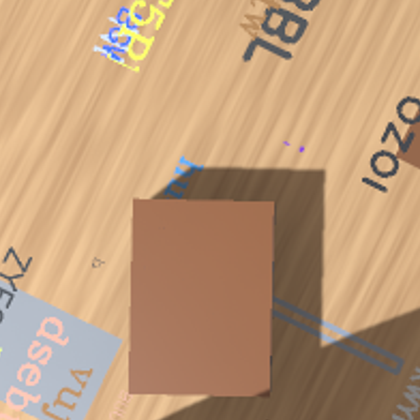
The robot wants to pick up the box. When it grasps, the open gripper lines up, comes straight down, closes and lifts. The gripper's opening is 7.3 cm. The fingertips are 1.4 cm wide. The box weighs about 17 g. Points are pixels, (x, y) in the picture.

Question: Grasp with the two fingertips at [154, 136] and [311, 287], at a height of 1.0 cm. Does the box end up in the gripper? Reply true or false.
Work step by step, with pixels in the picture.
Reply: Way in: clear.
The fingers overlap it by 1.3 cm from their tips.
They meet a corner or a slope.
That's too steep for friction to hold.
Answer: false
